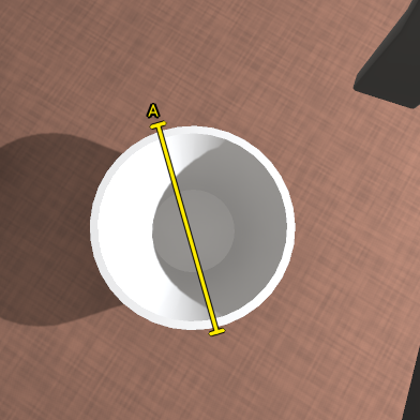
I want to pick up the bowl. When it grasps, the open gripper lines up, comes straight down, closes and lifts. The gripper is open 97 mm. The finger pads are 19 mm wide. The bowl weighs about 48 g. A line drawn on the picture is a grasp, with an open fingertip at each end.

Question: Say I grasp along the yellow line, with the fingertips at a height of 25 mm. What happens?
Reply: It's held firmly, and lifts cleanly.
